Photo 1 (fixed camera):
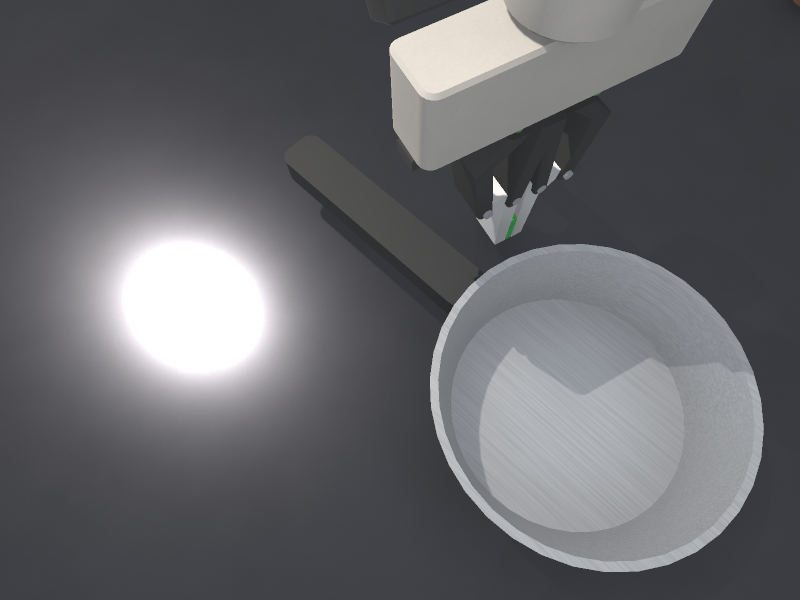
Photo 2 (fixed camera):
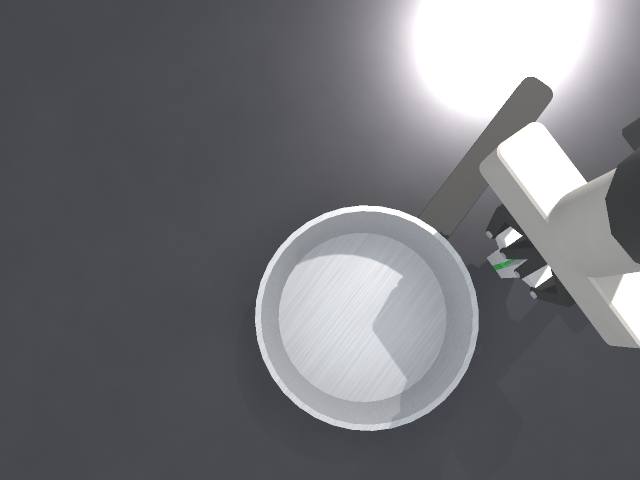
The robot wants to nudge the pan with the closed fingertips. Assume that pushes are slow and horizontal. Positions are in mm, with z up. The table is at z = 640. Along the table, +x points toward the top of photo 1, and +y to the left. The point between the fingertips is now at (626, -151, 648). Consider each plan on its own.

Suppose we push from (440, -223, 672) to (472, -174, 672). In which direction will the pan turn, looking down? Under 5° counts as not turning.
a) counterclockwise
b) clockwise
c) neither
b

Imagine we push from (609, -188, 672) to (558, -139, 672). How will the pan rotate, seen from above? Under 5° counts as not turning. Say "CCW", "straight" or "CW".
CCW

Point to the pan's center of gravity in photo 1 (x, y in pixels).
(556, 387)

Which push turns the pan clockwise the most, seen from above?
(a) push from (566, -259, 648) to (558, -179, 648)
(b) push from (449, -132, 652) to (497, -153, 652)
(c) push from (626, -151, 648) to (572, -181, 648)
(c)

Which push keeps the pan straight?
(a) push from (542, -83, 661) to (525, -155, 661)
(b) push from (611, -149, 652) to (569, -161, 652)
(b)
